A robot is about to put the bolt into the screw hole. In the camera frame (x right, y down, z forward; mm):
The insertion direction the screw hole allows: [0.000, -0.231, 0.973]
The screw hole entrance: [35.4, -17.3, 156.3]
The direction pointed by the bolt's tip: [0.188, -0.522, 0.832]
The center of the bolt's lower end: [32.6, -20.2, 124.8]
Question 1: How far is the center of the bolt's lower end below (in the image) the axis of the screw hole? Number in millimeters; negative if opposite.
-10.1
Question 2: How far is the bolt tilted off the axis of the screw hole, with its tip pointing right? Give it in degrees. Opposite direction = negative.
11
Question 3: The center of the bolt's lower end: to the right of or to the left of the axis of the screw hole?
Left
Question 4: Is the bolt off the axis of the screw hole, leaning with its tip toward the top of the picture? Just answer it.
Yes
